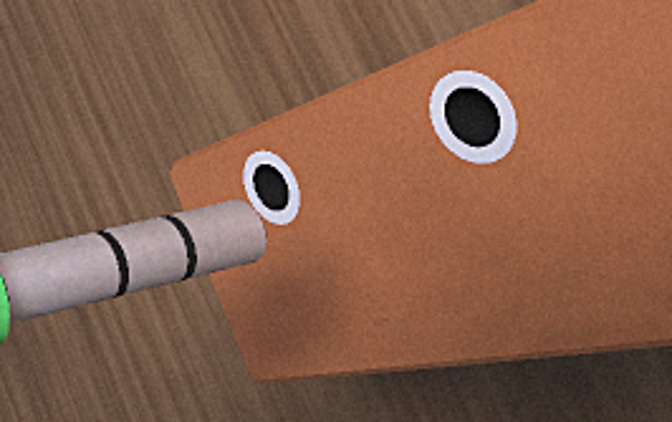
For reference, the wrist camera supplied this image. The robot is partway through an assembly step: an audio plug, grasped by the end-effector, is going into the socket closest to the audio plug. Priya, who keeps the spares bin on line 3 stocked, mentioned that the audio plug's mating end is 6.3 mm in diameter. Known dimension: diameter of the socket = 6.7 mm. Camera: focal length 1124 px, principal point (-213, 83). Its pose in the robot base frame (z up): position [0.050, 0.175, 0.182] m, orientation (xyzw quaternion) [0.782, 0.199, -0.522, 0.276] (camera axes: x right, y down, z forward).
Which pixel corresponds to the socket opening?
(471, 116)
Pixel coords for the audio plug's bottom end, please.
(251, 229)
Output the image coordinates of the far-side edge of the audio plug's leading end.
(237, 233)
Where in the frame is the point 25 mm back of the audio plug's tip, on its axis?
(30, 282)
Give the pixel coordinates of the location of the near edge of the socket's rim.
(497, 108)
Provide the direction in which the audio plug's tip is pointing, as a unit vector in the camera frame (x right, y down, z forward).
[0.94, -0.16, 0.29]
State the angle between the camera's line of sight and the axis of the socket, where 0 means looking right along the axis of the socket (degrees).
43 deg
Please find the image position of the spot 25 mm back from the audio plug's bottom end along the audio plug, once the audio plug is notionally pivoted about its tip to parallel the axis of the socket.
(35, 299)
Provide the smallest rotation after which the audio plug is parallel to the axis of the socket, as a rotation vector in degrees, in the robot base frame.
[3, 3, 0]
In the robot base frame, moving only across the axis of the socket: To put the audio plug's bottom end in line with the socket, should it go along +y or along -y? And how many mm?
+y, 3.3 mm
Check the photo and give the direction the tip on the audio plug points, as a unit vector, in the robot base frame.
[0.05, -0.04, -1.00]
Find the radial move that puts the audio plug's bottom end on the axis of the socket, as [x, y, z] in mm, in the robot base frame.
[-2.6, 3.3, 0.0]
